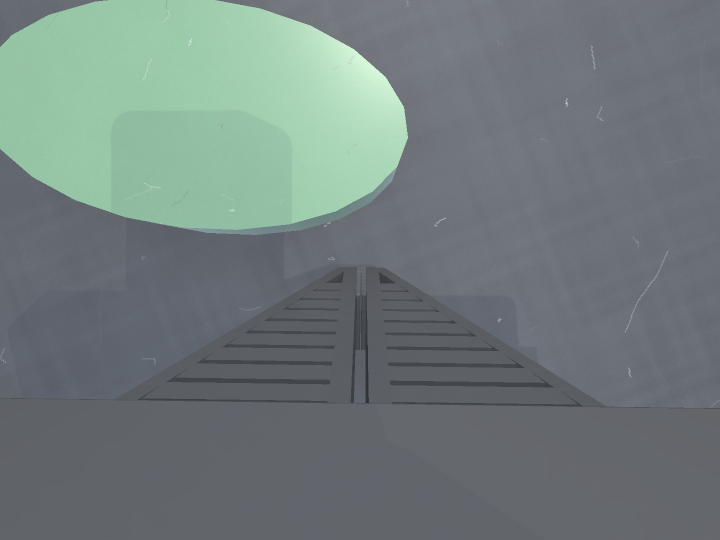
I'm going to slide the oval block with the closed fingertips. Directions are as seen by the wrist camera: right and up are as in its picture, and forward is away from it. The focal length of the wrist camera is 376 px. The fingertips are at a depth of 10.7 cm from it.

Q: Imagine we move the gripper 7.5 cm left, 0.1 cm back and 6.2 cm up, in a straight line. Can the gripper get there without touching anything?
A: No.

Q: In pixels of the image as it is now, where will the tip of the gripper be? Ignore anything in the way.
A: [95, 72]

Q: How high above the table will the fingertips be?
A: 0.6 cm
